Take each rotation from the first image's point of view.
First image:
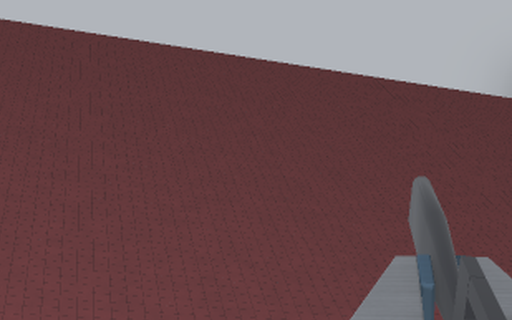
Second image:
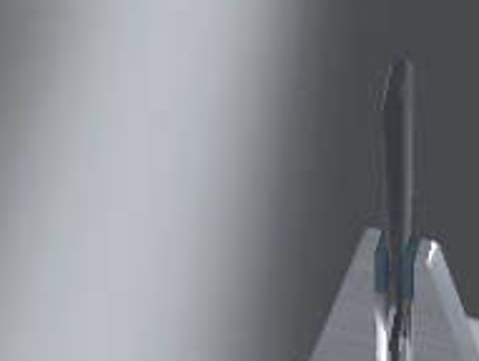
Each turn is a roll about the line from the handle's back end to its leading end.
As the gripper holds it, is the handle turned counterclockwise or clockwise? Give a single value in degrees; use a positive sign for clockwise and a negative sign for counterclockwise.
5
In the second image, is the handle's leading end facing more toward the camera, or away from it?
Toward
